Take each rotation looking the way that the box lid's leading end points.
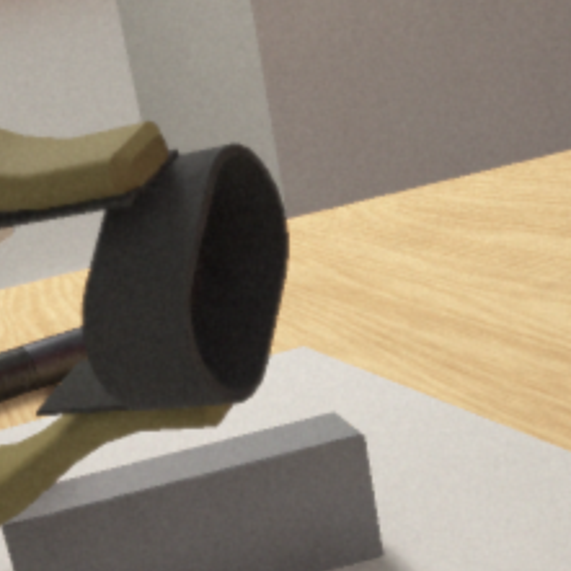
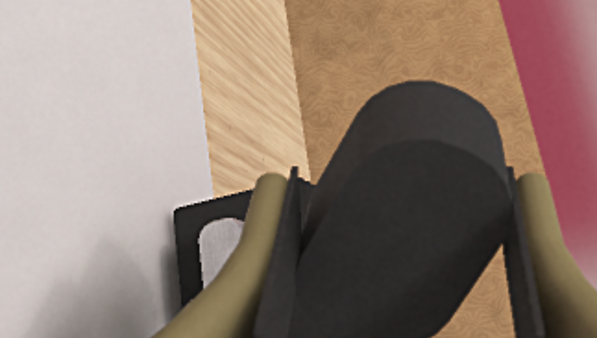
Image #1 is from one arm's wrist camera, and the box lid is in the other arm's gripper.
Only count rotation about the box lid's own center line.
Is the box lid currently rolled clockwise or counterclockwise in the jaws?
Clockwise
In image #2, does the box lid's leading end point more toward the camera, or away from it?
Away
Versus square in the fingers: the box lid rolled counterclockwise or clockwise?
Clockwise
